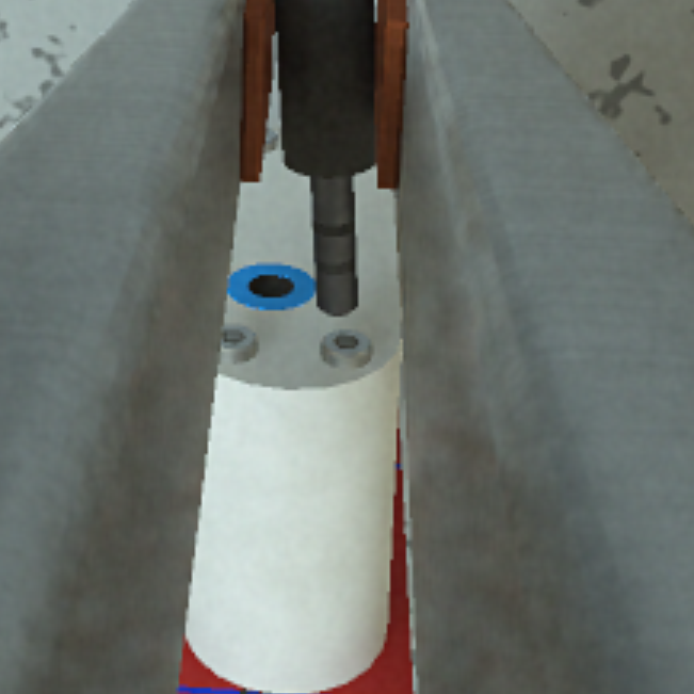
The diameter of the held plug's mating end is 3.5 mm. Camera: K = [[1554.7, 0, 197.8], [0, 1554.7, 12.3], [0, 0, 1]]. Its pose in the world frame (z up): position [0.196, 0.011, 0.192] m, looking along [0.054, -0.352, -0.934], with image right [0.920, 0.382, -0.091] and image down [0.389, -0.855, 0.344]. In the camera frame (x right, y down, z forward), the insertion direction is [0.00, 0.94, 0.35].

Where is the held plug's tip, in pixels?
(337, 308)
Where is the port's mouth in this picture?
(271, 286)
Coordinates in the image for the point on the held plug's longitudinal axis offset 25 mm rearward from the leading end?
(325, 29)
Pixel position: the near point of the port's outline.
(270, 298)
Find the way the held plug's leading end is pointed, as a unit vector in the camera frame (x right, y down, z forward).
[0.07, 0.94, 0.34]
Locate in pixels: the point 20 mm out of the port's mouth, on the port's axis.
(274, 83)
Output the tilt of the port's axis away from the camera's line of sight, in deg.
60 degrees
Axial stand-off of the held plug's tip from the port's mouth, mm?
3.9 mm
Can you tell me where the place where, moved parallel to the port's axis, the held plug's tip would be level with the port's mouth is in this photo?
(336, 349)
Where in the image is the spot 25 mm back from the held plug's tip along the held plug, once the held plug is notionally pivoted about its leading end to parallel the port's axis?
(346, 29)
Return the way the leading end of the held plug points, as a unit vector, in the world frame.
[0.45, -0.90, 0.00]
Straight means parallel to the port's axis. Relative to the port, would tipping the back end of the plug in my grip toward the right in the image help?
Yes
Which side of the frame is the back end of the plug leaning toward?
Left
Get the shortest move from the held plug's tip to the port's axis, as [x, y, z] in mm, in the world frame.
[-5.5, -2.3, -9.9]
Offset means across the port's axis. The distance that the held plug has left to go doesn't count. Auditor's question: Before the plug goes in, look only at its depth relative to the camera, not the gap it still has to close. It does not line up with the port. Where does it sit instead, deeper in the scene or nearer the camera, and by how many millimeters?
Nearer the camera, 10.0 mm
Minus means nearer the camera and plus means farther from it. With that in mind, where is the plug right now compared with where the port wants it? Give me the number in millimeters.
-10.0 mm
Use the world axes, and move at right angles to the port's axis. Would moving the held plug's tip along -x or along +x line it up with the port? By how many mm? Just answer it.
-x, 5.5 mm
